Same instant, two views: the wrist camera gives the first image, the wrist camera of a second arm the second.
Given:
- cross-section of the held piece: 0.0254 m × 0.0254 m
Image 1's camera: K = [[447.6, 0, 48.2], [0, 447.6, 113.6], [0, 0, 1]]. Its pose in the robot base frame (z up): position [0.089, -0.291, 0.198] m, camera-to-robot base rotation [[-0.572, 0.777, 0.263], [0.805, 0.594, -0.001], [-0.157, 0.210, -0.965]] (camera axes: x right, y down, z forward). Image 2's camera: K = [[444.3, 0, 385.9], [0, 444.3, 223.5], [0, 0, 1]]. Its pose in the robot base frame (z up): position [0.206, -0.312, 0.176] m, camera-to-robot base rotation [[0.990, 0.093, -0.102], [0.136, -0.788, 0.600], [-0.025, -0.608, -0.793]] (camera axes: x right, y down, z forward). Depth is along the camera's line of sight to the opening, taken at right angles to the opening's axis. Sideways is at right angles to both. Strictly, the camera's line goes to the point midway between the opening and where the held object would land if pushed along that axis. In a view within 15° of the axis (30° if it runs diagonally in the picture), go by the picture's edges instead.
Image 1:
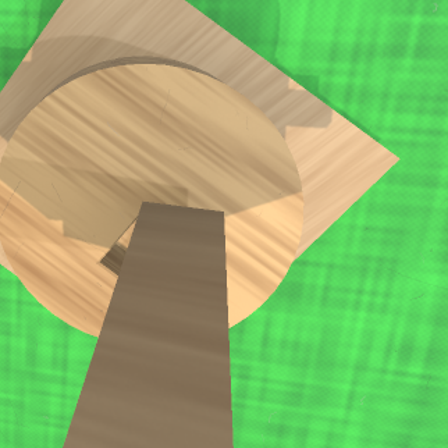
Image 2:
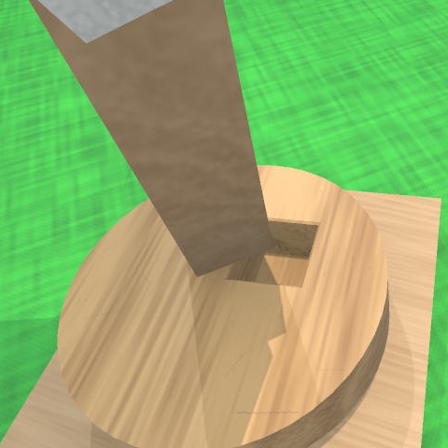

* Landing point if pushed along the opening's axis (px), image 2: (231, 245)
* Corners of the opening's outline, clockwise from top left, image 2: (250, 217), (318, 224), (300, 285), (225, 277)
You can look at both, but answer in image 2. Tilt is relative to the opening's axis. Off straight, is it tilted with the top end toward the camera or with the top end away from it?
Top toward
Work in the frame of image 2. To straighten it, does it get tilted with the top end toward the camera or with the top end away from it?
Top away
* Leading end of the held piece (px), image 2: (223, 231)
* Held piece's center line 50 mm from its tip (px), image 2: (185, 131)
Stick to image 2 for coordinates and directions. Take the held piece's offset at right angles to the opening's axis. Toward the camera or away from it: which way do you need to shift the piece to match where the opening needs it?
Toward
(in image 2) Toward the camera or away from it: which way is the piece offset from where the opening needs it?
Away
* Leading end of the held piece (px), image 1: (180, 240)
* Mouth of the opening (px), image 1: (149, 259)
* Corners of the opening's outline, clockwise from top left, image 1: (143, 212), (202, 256), (155, 304), (99, 263)
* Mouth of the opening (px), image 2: (273, 249)
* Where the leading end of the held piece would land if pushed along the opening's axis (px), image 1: (177, 228)
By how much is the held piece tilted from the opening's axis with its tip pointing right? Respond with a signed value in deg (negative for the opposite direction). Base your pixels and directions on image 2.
-3.9
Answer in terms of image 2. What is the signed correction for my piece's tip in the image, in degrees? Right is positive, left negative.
3.9°
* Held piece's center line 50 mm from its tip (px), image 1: (165, 354)
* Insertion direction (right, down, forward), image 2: [0.02, 0.61, 0.79]
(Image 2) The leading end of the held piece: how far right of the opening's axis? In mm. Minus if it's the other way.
-12.4
